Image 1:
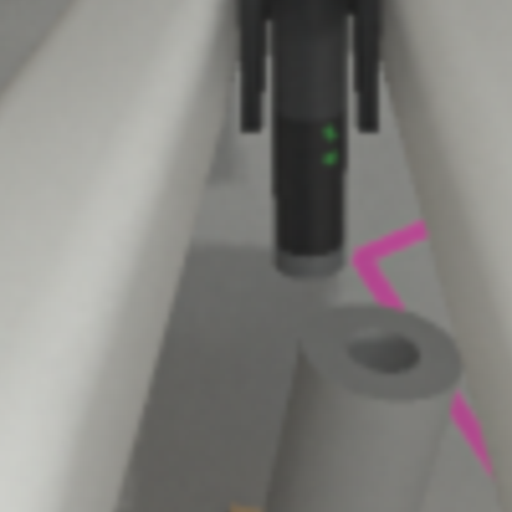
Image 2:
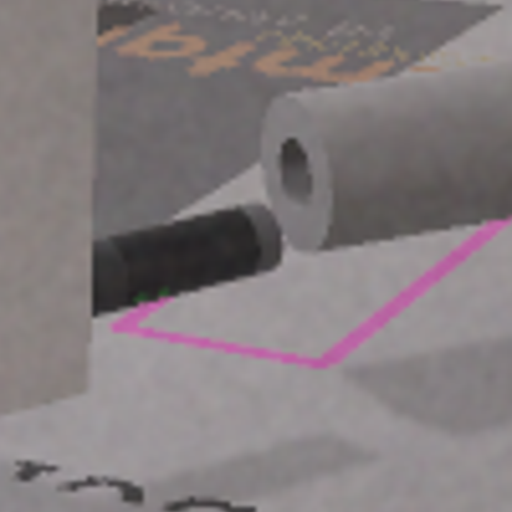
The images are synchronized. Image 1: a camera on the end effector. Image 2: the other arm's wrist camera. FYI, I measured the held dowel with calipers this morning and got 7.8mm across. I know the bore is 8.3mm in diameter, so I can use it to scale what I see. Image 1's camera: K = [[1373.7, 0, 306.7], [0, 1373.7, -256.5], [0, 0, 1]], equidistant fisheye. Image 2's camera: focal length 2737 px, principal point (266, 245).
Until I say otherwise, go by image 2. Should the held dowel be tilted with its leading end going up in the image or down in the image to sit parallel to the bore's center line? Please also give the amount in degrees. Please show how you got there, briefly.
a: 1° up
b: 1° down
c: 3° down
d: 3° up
Leading end at (262, 236)
20 mm back along its center line: (104, 276)
If it were straight, that would be at (89, 266)
The difference has a component of 11.5 px down in the image
At about 9.56 px/mm, that's 11.5 / 9.56 = 1.2 mm
Its tail end leans asin(1.2 / 20) = 3° that way, so its leading end points up in the image
=> c
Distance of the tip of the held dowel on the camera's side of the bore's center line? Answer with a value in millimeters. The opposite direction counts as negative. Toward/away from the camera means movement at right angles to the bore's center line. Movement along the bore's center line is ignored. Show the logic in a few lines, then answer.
Image 2: leading end at (262, 236), bore at (295, 174)
Image 1: leading end at (309, 260), bore at (382, 350)
Let g be the gap along the axis, d the offset away from image 2's camera, and s the offset downward in image 2
s ≈ 6.2 mm
In image 2 it looks 4.6 mm out along the axis: 0.91 g + 0.41 d = 4.6
In image 1 it looks -10.1 mm across the axis (right is positive): 0.86 d - 0.51 s = -10.1
Solving: g = 8.7 mm, d = -8.1 mm
=> +8.1
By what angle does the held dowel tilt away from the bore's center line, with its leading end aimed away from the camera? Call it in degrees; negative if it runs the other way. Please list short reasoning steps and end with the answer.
If it were straight, the held dowel would be seen about 67° from end-on
It's seen about 58° from end-on
Its tail end leans 67 - 58 = 9° closer to the camera, so its leading end points farther from the camera
=> +9
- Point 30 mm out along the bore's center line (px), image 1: (439, 117)
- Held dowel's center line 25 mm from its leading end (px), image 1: (309, 55)
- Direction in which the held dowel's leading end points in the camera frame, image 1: [0.00, 0.98, 0.20]
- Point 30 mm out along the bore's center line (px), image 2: (44, 215)
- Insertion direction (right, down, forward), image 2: [0.90, -0.16, 0.40]
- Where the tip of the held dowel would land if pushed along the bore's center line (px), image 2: (334, 224)
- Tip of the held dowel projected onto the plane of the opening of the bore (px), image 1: (296, 323)
